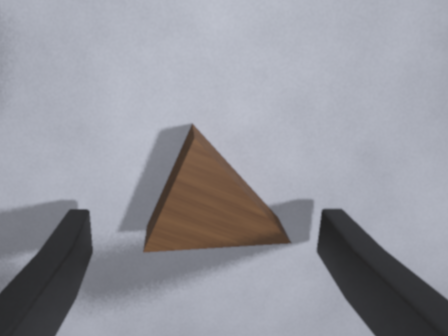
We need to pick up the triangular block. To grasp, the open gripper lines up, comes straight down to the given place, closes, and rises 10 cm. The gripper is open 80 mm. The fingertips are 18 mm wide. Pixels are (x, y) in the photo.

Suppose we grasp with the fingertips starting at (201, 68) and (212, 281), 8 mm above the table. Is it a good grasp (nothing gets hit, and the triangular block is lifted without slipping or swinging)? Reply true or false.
true
